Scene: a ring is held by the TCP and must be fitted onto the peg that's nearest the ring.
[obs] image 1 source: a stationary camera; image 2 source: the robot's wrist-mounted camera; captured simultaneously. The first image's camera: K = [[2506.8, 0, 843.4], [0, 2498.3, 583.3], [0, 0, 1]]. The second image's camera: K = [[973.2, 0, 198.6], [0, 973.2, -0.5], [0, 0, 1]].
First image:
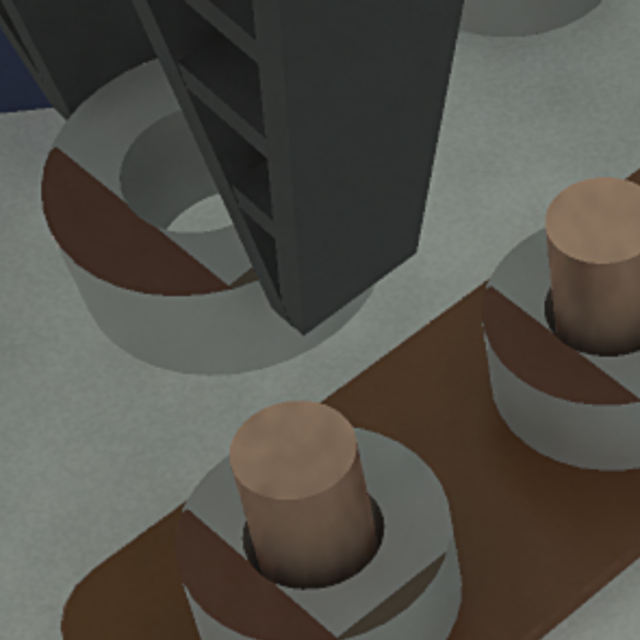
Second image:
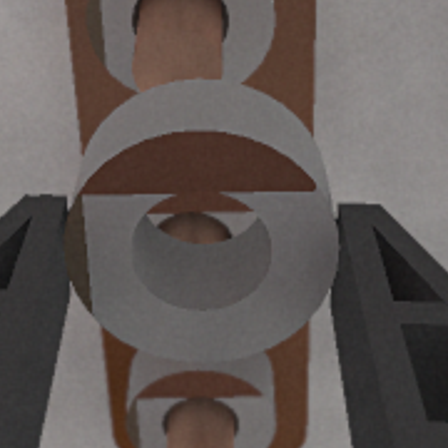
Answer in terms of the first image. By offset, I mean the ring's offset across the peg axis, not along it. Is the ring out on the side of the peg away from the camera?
Yes

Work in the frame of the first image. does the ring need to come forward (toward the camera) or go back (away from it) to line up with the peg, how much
forward, 3.9 mm

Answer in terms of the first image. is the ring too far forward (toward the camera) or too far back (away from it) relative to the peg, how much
too far back, 3.9 mm

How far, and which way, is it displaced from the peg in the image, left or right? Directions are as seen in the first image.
0.8 mm left

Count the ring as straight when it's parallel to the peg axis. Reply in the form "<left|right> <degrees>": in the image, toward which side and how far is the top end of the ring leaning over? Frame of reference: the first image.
left 5

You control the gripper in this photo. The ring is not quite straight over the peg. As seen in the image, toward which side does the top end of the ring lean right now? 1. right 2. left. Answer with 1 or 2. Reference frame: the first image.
2

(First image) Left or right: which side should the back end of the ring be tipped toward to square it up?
Right

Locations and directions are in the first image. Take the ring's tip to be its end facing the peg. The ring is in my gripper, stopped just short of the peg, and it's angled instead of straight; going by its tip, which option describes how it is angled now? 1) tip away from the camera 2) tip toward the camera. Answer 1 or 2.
1
